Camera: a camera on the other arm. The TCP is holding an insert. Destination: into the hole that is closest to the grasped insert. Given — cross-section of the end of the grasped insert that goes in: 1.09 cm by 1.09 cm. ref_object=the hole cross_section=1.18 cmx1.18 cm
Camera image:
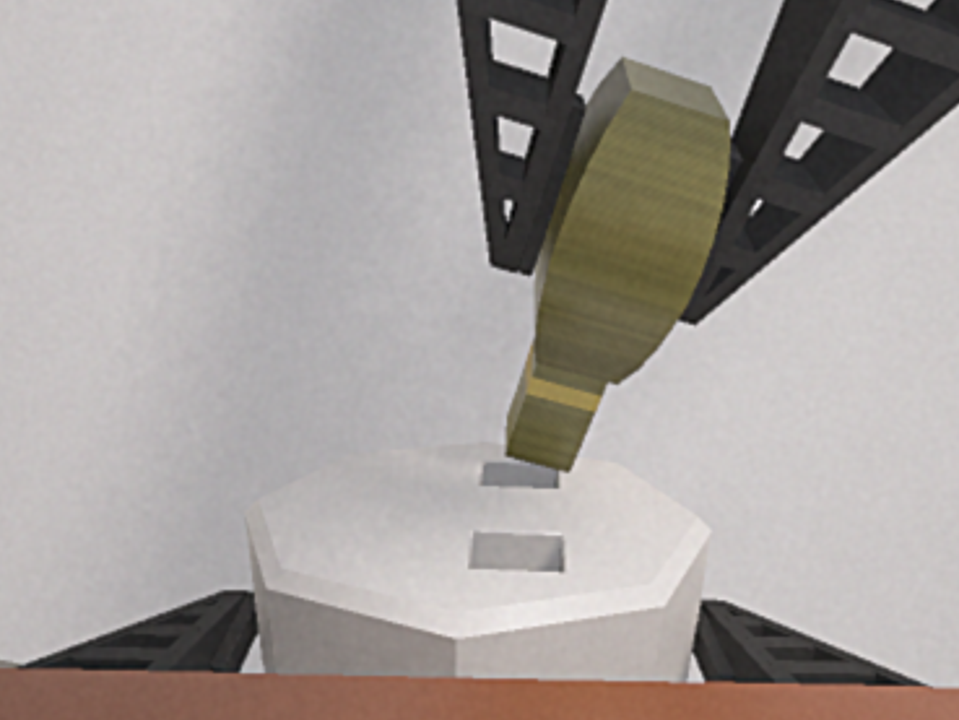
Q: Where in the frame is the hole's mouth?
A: (519, 473)
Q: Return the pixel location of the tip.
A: (536, 446)
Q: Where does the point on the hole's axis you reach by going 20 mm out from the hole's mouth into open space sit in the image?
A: (525, 343)
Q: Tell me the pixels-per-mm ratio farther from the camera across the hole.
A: 2.1
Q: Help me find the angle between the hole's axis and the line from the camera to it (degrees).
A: 71 deg
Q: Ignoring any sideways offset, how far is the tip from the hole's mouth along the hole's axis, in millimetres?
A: 2.8 mm
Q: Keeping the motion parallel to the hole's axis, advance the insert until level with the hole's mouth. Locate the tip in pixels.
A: (535, 463)
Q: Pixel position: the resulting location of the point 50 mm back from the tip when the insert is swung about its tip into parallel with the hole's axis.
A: (556, 84)
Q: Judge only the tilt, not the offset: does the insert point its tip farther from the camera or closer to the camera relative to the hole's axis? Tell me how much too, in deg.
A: farther, 16 deg
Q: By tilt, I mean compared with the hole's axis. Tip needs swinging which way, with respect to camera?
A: Toward the camera.
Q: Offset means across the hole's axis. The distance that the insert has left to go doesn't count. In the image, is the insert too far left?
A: No
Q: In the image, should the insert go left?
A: Yes
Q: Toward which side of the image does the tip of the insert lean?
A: Left
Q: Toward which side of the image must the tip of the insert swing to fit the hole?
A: Right
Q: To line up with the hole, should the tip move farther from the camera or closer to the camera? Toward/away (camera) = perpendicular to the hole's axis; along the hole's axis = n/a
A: closer
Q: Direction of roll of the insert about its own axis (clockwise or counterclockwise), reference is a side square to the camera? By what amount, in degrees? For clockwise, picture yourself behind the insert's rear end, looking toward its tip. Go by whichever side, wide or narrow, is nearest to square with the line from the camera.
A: counterclockwise, 11 deg
